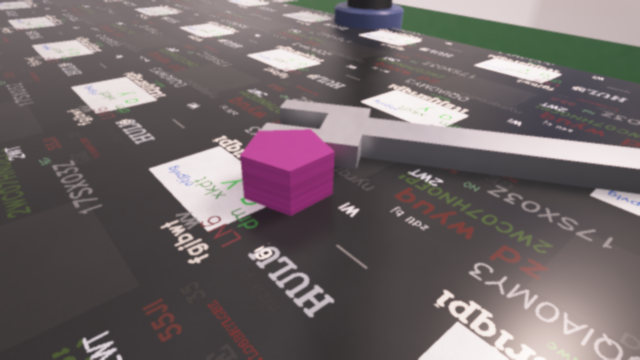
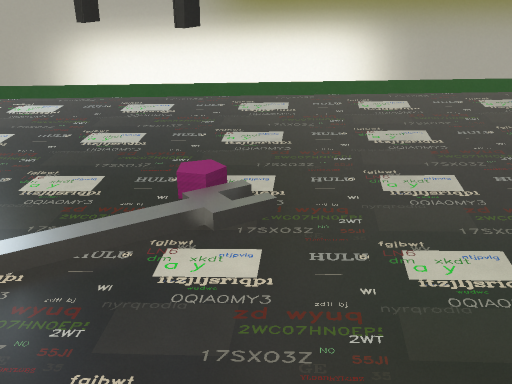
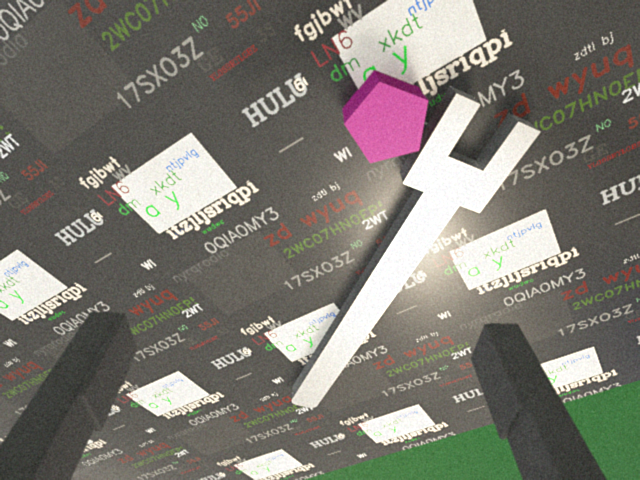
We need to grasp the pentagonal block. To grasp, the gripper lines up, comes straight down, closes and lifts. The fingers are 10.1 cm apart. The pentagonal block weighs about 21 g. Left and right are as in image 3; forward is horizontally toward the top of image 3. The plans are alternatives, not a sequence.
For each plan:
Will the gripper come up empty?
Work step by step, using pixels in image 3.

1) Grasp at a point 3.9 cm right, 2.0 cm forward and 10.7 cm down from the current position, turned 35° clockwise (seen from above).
Open fingertips: (307, 63) and (465, 188)
Their height above the table: 2.6 cm
Way in: clear.
Between the pads: nothing. They close 0.4 cm short of it.
Answer: Yes

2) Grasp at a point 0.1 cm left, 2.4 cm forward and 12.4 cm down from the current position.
Open fingertips: (208, 107) and (409, 115)
Their height above the table: 0.9 cm
Way in: a finger hits the pentagonal block at (417, 109).
Answer: Yes
